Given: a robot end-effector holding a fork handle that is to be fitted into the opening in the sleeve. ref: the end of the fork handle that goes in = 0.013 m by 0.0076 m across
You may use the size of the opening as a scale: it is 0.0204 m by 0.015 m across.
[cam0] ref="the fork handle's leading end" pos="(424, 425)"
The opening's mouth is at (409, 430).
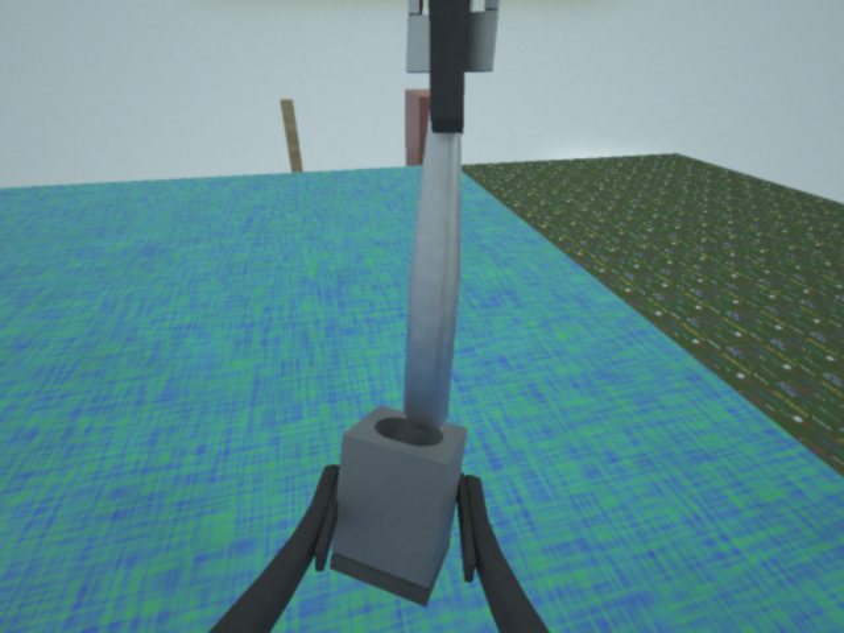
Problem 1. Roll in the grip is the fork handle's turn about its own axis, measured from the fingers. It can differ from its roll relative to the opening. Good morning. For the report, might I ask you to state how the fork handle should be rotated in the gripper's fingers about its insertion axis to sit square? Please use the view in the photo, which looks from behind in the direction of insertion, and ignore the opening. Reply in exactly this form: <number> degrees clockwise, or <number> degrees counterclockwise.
16 degrees counterclockwise

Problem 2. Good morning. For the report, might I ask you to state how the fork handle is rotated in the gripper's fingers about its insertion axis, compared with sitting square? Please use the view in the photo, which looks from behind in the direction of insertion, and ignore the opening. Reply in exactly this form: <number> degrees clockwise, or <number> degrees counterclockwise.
16 degrees clockwise

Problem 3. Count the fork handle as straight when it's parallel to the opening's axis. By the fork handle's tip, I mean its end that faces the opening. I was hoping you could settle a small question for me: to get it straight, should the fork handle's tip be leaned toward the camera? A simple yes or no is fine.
Yes

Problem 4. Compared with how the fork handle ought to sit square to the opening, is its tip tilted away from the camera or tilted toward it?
Away from the camera

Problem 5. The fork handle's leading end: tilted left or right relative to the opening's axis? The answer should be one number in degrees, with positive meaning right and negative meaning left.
3

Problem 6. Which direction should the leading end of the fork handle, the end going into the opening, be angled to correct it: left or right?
left

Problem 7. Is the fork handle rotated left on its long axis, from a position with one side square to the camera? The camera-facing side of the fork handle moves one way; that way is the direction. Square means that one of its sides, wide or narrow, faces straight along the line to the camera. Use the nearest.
Yes

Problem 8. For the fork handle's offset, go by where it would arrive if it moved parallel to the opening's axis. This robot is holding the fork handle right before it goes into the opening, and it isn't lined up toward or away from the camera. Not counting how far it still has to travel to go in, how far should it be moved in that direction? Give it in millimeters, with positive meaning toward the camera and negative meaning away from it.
-1.3 mm

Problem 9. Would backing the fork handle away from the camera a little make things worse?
No
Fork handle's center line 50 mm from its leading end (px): (436, 250)
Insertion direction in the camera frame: [-0.13, 0.98, 0.18]
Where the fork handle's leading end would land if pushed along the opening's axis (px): (423, 435)
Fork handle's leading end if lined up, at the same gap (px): (410, 421)
